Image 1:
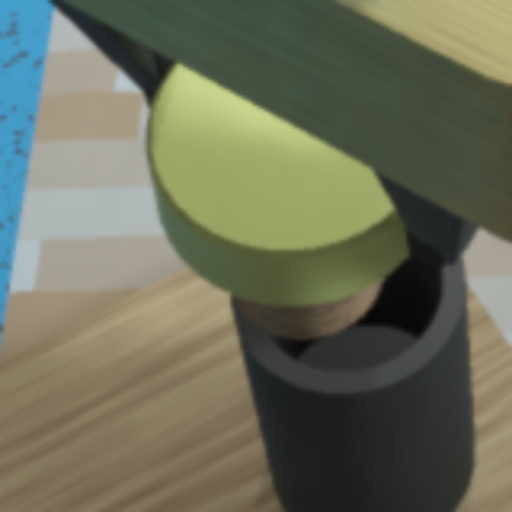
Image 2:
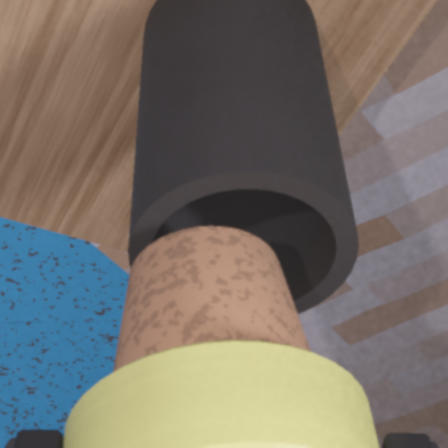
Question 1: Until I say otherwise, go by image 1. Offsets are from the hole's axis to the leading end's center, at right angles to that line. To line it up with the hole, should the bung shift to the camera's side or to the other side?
the camera's side

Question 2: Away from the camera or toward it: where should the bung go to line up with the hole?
Toward it

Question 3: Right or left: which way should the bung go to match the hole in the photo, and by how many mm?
Right, 6.7 mm

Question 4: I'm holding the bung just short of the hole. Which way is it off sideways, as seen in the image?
Left.

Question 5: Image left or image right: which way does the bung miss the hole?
Image left

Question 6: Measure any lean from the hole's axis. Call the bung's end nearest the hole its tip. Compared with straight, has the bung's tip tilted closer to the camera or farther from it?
Farther from the camera.

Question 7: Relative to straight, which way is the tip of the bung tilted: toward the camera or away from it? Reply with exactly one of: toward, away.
away

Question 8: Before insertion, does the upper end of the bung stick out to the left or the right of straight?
right
